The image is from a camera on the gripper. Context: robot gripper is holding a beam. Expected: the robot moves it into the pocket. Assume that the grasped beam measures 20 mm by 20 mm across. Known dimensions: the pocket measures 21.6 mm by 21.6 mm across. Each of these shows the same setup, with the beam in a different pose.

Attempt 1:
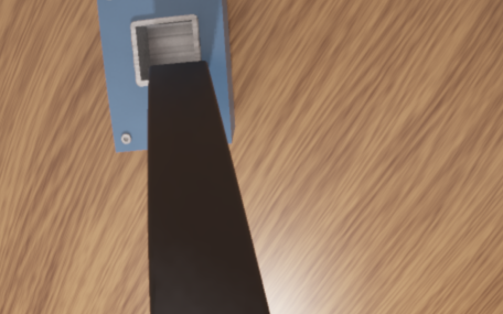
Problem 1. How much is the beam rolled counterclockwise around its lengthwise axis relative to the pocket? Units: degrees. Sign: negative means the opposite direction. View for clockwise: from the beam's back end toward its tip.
-2
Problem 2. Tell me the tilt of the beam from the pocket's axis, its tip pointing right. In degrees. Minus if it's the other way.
-11
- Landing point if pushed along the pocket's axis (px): [186, 83]
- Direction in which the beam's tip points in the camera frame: [-0.15, -0.72, 0.68]
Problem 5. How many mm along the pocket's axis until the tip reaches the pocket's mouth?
Hard to tell when looking along the axis: roughly 13 to 32 mm. A side view would settle it.

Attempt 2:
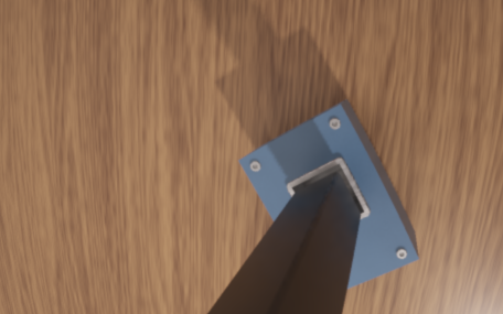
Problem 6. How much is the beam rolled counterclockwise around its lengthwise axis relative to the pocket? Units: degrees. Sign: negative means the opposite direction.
0
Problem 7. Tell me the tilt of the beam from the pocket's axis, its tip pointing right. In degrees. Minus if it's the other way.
0
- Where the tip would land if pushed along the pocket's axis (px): [329, 201]
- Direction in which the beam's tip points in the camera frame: [0.30, -0.39, 0.87]
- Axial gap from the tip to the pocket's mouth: 5.3 mm

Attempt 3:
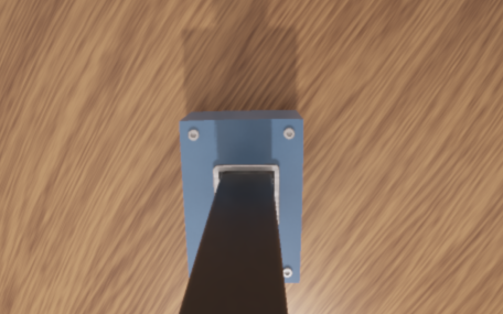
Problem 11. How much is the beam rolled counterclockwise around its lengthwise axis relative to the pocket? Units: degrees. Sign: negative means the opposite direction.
0
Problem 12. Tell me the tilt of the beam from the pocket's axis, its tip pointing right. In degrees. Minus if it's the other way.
0
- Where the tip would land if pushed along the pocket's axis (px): [246, 197]
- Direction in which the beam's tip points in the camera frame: [0.04, -0.41, 0.91]
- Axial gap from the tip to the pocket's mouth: 2.0 mm

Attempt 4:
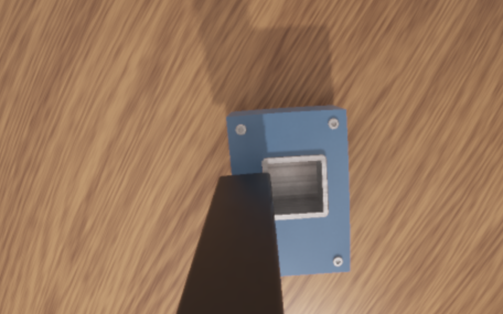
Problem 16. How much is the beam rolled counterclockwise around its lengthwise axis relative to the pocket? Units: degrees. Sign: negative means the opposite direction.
0
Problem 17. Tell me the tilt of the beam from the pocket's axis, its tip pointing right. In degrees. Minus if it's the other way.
0
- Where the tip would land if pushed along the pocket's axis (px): [246, 194]
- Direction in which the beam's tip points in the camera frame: [0.04, -0.41, 0.91]
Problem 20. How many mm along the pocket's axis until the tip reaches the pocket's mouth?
Hard to tell when looking along the axis: roughly 4 to 24 mm. A side view would settle it.

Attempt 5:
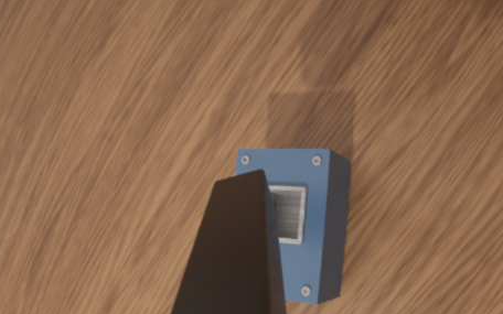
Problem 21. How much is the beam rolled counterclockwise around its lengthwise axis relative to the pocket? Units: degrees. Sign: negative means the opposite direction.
+15
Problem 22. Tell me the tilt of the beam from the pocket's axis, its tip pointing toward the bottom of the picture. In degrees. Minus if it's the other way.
-17
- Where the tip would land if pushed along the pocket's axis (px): [282, 205]
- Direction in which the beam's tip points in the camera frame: [0.04, -0.41, 0.91]
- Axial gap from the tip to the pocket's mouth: 34.5 mm

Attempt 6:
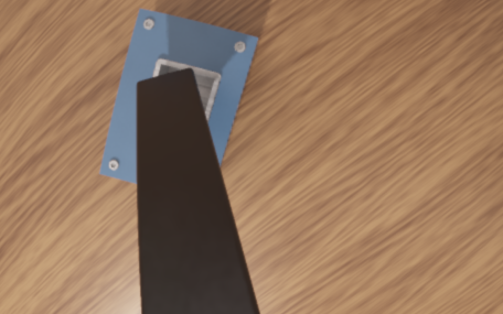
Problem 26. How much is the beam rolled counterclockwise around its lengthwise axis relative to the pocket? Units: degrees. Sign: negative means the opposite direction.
+28
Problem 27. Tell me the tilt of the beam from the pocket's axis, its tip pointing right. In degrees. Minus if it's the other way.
-12
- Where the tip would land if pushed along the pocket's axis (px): [178, 97]
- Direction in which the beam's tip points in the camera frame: [-0.18, -0.70, 0.70]
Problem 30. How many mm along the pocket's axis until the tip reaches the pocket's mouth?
Hard to tell when looking along the axis: roughly 14 to 33 mm. A side view would settle it.

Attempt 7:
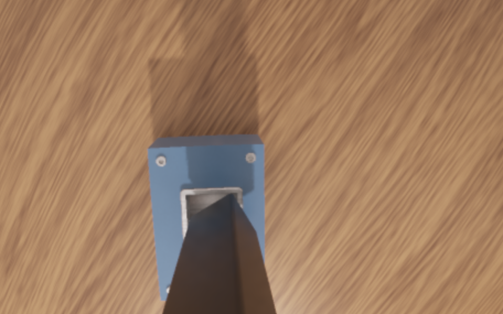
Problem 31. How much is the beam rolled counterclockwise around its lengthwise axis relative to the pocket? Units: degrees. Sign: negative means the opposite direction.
+30
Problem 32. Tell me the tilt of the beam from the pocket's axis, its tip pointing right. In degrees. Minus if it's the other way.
+1
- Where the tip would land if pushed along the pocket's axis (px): [223, 218]
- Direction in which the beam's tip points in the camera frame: [-0.03, -0.32, 0.95]
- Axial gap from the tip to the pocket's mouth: 10.9 mm

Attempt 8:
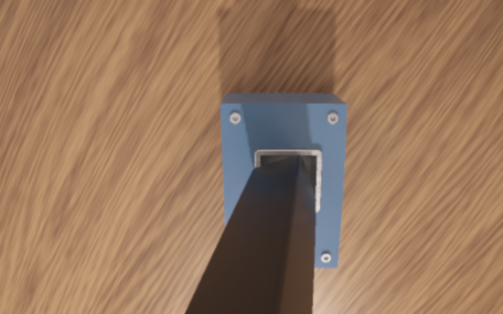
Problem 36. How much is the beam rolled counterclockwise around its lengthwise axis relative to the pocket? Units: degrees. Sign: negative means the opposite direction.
+19
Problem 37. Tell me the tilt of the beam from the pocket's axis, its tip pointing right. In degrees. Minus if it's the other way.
+7
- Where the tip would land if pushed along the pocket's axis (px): [284, 183]
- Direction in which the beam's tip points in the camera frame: [0.16, -0.45, 0.88]
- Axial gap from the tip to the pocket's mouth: 2.3 mm
